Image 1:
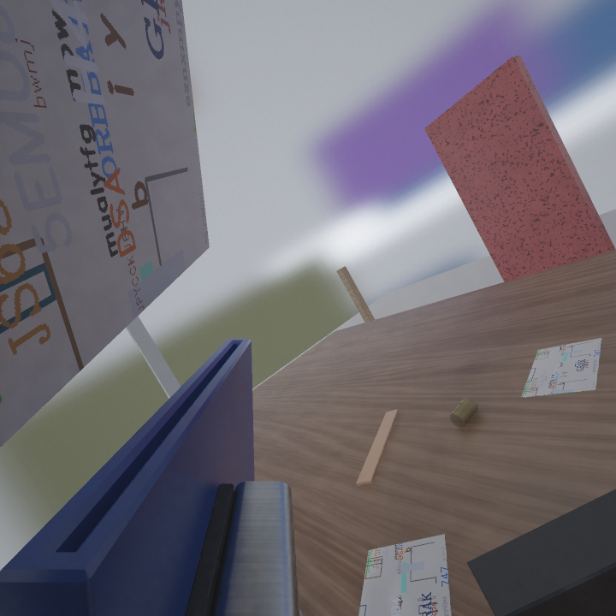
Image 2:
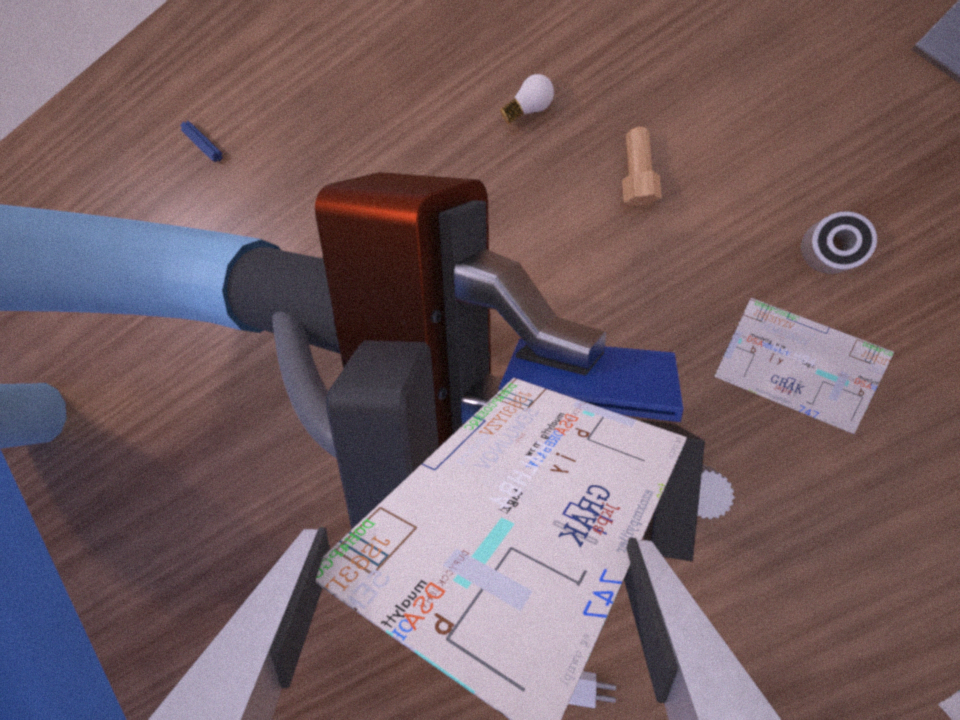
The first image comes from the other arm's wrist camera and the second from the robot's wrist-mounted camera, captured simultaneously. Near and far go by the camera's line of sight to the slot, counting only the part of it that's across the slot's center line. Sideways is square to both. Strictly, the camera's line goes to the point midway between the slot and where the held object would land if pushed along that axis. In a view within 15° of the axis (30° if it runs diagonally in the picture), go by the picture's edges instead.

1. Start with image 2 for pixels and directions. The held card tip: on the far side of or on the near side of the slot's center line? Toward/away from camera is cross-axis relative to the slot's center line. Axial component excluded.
Near side
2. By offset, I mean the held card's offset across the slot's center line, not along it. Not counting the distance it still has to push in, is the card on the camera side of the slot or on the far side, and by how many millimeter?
On the camera side, 7.1 mm.
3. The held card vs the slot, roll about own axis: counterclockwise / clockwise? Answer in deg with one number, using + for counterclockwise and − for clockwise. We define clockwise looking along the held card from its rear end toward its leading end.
-3
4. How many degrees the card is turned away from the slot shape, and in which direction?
3° clockwise
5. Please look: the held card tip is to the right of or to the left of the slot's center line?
Right
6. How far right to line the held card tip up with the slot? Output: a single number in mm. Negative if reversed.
-2.0
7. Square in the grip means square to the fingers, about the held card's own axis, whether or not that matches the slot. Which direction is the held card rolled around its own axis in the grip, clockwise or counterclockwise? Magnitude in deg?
1 degree counterclockwise
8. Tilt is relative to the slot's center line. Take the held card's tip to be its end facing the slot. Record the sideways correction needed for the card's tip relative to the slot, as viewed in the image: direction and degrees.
Left, 18°
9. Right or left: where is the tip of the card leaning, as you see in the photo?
right
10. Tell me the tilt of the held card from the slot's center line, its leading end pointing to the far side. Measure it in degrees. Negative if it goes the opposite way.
-1
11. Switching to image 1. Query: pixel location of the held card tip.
[148, 304]
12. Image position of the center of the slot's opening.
[198, 386]
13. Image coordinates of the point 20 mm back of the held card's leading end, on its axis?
[116, 145]
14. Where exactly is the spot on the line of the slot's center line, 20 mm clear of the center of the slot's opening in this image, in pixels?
[191, 238]
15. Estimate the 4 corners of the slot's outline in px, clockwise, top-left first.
[233, 341], [239, 341], [84, 532], [64, 532]
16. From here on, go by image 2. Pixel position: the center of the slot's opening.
[586, 404]
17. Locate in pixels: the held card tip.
[593, 406]
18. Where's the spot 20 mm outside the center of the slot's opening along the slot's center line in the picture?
[581, 442]
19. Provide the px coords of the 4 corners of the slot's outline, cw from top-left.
[507, 393], [671, 412], [671, 416], [507, 396]
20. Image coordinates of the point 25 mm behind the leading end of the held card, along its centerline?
[557, 453]
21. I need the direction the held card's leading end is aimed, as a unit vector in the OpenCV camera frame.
[0.54, -0.43, 0.72]
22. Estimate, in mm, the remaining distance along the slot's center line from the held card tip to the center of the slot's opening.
11.1 mm
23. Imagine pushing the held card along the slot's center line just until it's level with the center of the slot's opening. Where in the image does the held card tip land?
[595, 386]
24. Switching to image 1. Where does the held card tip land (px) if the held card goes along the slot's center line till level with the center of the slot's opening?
[153, 381]
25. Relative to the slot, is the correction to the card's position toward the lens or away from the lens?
Toward the lens
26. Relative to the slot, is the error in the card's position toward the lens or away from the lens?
Away from the lens
